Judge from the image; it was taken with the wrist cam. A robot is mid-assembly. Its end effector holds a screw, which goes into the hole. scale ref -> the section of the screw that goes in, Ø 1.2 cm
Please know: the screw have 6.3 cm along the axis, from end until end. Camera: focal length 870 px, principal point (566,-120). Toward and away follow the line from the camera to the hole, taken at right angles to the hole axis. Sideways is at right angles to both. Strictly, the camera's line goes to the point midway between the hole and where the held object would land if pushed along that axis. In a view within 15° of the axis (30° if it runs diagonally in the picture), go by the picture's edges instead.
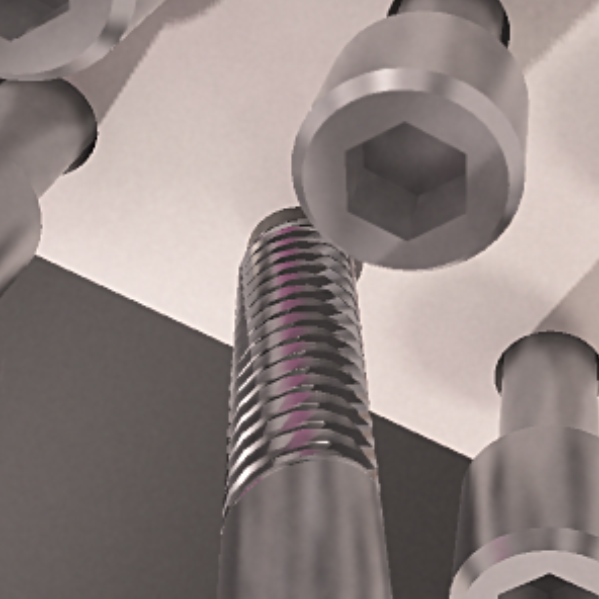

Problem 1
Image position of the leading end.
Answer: (296,264)

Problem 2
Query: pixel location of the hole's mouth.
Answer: (305,256)

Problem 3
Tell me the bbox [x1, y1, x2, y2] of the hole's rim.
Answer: [247, 206, 363, 304]

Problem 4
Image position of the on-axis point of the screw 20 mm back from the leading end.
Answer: (300,412)

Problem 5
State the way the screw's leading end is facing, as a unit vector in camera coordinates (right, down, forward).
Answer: [-0.30, -0.24, 0.92]

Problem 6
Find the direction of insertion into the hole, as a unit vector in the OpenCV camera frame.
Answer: [-0.01, -0.26, 0.96]

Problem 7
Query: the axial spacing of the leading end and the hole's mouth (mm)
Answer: 7

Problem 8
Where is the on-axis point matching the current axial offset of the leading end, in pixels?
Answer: (288,297)

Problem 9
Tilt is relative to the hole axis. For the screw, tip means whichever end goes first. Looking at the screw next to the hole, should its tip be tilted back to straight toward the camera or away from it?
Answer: Its tip should be tilted back toward the camera.

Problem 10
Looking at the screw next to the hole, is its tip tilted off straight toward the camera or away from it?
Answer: Its tip is tilted off away from the camera.

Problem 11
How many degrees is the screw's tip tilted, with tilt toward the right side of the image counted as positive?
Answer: -15°

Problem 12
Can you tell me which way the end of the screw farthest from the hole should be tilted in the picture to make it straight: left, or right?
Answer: Left

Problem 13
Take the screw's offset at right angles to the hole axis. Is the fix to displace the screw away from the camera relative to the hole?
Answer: Yes
